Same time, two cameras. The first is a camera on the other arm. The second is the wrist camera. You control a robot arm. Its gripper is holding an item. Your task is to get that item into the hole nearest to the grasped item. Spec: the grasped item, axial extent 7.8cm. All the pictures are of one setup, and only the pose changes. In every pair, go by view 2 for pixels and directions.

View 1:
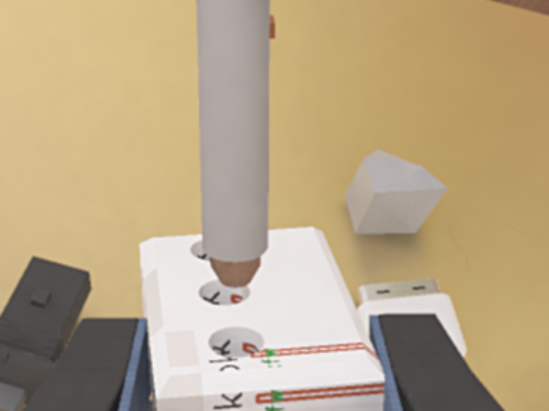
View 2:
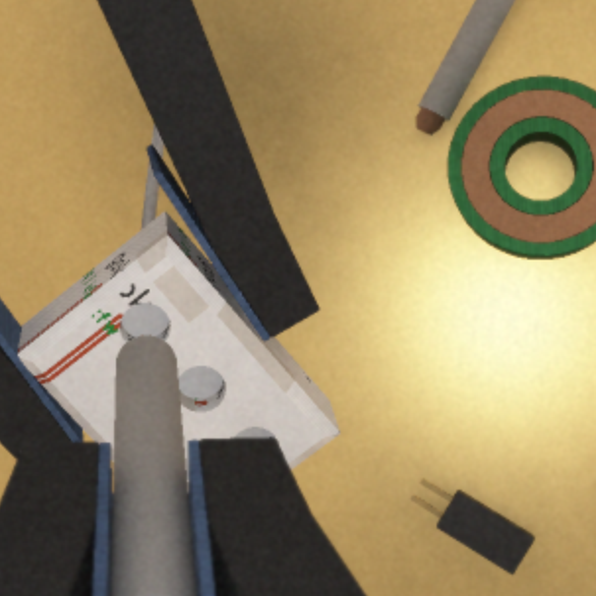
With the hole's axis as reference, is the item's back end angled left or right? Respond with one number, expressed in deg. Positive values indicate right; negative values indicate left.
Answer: 0.0
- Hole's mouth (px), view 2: (145, 326)
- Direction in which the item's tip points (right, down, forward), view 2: [0.03, -0.28, 0.96]

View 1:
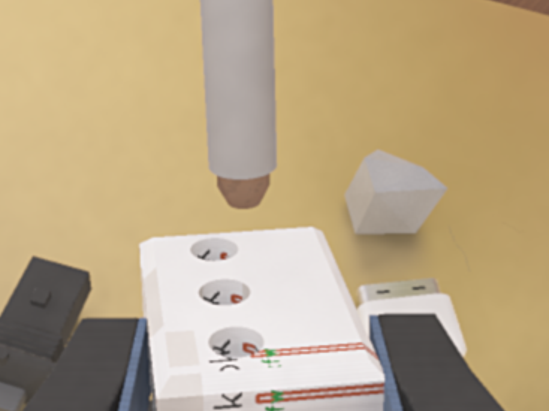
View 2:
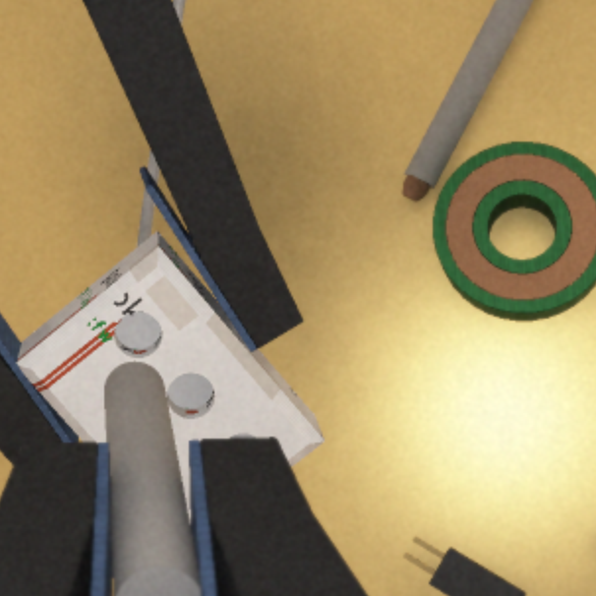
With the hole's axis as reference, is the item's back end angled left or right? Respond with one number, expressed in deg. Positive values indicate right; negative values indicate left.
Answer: +2.0
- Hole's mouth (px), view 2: (138, 334)
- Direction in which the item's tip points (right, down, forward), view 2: [0.00, -0.19, 0.98]

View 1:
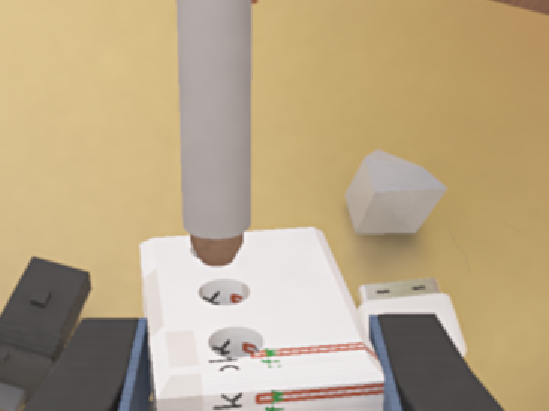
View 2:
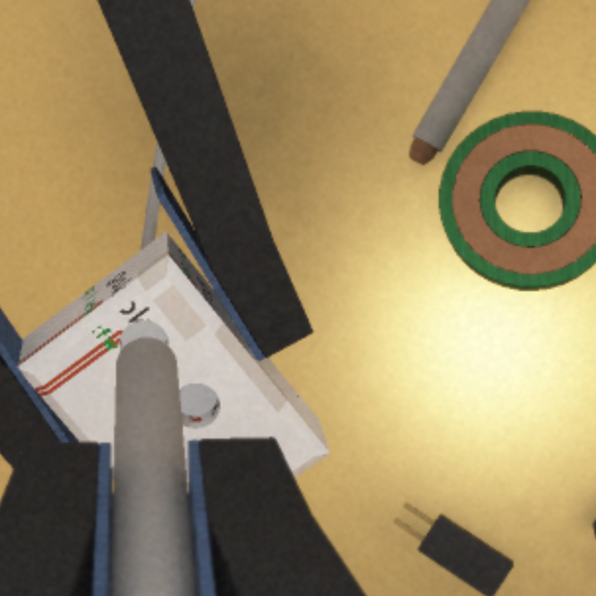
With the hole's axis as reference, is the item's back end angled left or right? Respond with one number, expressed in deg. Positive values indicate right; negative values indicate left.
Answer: -0.1
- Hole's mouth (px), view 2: (143, 343)
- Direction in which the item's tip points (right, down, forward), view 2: [0.03, -0.28, 0.96]
